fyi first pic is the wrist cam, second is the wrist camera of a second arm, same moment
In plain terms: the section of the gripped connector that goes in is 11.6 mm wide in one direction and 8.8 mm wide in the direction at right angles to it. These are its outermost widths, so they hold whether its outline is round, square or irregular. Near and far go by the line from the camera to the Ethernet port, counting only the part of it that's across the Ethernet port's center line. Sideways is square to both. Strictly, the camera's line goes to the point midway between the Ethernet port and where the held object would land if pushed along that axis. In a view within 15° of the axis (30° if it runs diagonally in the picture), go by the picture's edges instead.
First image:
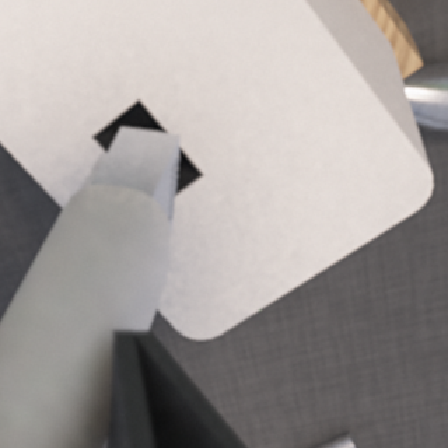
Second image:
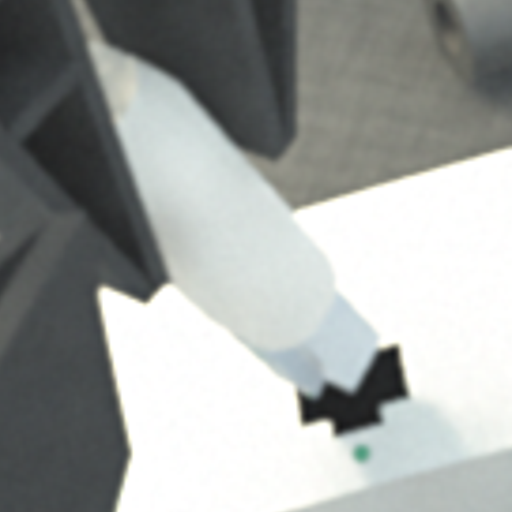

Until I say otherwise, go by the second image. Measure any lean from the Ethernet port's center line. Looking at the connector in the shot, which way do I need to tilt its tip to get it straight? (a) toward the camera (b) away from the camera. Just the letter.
a

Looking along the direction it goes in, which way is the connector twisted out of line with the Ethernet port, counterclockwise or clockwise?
It's twisted 42.6° clockwise out of line.

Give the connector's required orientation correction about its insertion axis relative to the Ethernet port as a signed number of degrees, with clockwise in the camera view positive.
-42.6°

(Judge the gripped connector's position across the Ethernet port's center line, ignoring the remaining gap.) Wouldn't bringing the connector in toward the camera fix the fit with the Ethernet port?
Yes

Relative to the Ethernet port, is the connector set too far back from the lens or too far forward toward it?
Too far back from the lens, 1.0 mm.

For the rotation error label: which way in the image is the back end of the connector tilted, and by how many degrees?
Left, 7.3°

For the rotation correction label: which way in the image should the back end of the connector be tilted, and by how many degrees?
Right, 7.3°

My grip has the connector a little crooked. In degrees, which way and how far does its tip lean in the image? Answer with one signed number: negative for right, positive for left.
-7.3°
